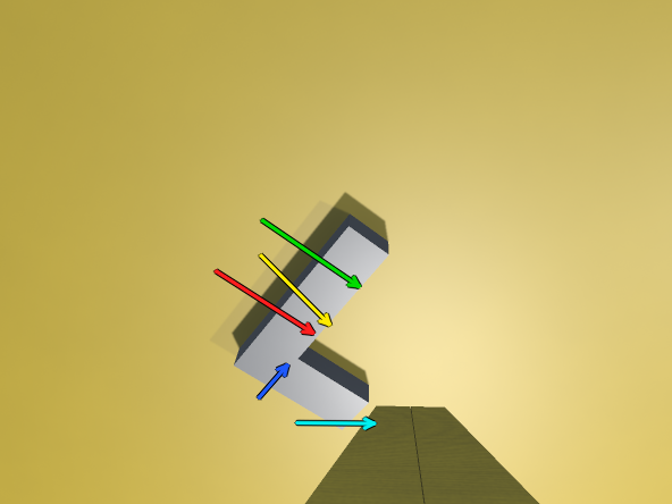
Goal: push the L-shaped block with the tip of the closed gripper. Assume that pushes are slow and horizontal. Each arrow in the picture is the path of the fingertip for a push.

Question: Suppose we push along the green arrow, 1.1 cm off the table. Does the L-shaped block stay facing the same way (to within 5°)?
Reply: No
